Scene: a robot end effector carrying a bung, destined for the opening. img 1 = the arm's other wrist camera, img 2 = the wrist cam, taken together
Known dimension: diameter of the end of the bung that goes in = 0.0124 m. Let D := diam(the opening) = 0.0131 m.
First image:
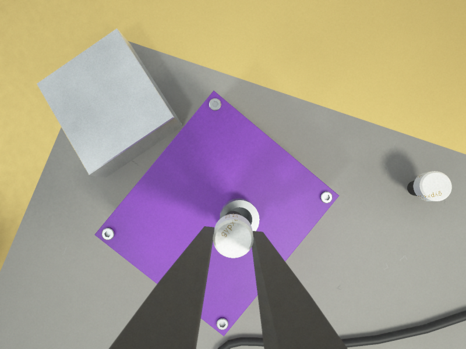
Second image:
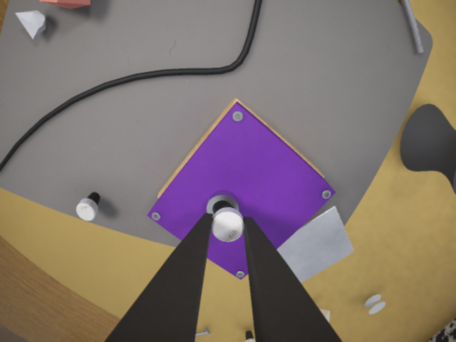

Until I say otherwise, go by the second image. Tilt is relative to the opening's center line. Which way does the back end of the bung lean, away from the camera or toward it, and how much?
Toward the camera, 9 degrees.
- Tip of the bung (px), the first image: (233, 220)
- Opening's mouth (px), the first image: (239, 219)
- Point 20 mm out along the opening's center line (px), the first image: (242, 227)
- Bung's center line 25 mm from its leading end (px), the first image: (233, 238)
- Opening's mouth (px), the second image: (222, 209)
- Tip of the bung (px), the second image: (227, 211)
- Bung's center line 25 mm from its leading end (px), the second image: (227, 227)
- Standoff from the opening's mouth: 2 mm
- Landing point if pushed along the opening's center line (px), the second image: (227, 210)
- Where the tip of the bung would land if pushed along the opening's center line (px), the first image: (233, 219)
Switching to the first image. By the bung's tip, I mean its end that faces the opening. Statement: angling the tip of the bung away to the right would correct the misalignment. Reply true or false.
false
